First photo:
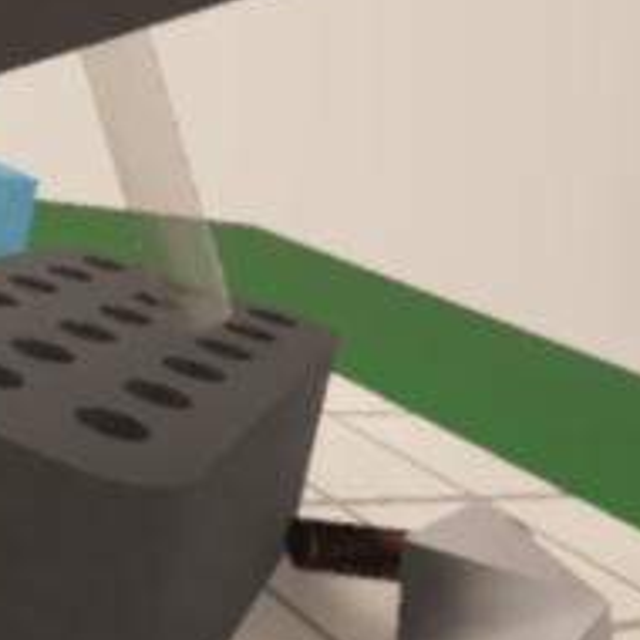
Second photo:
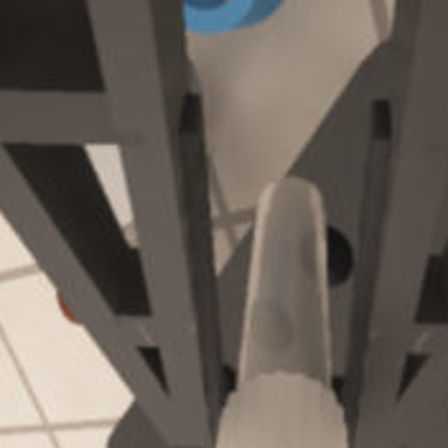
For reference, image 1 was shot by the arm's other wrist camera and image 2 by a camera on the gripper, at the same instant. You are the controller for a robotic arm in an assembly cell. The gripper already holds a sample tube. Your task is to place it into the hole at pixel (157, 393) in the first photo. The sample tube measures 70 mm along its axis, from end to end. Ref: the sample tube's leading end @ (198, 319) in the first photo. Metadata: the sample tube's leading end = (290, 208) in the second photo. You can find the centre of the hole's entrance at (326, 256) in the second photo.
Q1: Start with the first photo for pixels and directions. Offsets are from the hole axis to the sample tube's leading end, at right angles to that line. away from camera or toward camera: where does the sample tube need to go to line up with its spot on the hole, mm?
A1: away from camera, 12 mm
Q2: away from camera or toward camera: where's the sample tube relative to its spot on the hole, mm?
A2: toward camera, 12 mm
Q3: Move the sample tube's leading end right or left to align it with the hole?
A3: Left
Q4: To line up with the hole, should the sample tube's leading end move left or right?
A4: Left
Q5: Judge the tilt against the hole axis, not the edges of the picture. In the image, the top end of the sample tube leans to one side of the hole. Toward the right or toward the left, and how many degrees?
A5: Toward the left, 27°
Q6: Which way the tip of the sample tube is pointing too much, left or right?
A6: It points too much to the right.
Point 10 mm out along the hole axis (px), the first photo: (171, 330)
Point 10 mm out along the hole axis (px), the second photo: (298, 275)
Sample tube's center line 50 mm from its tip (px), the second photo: (284, 389)
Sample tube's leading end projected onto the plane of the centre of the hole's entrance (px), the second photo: (337, 181)
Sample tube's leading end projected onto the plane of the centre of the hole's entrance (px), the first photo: (174, 425)
